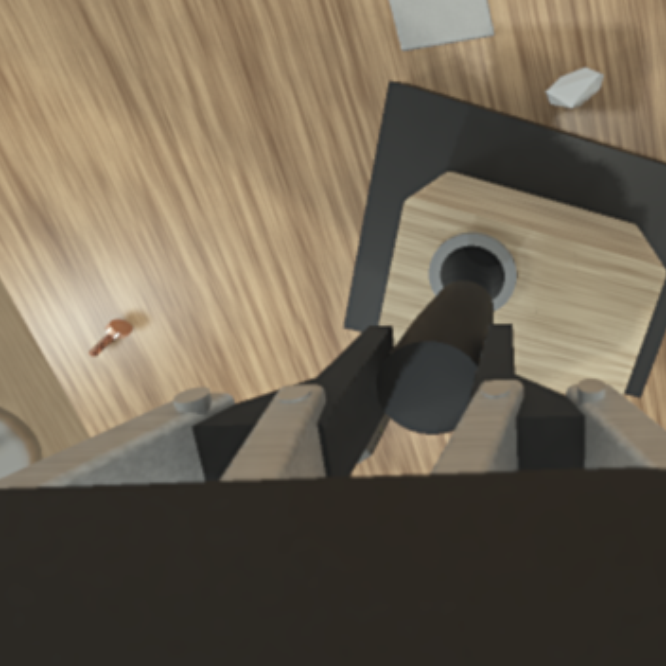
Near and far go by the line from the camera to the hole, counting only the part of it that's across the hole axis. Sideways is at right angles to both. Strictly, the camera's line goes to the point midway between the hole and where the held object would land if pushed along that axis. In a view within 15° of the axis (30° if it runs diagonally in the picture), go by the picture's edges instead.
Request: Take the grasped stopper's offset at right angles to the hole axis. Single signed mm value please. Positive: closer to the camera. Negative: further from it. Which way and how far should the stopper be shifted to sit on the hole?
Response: 1
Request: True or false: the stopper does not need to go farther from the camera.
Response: True
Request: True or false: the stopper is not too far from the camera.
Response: False
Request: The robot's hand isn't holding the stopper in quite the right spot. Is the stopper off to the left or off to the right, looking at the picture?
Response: It's off to the right.
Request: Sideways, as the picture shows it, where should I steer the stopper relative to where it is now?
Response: Further left
